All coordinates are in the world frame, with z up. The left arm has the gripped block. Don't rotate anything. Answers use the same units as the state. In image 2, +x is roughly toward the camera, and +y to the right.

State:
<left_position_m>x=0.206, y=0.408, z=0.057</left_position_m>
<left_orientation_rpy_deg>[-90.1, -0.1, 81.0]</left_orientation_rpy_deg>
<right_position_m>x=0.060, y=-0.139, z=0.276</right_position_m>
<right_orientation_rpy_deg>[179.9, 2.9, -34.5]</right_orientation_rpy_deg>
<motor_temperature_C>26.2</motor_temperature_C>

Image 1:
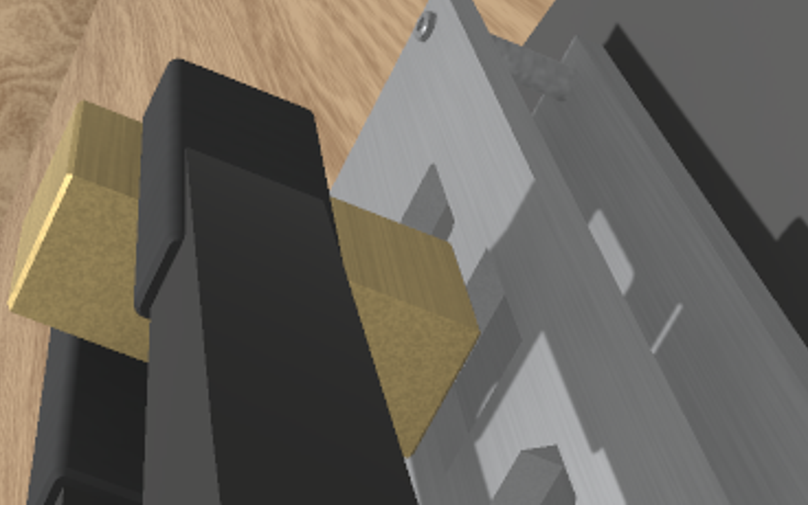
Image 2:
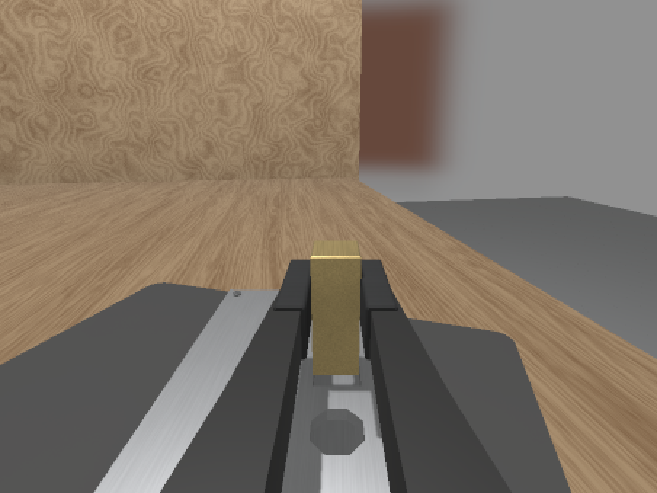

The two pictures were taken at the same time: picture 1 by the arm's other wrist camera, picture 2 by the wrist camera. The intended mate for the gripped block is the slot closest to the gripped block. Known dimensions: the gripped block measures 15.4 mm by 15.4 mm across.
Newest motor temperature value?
26.2 C
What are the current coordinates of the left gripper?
x=0.206, y=0.408, z=0.057
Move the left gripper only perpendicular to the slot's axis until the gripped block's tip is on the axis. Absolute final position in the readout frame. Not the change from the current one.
x=0.206, y=0.408, z=0.057
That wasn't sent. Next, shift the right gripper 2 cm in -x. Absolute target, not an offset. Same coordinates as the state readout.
x=0.040, y=-0.139, z=0.276
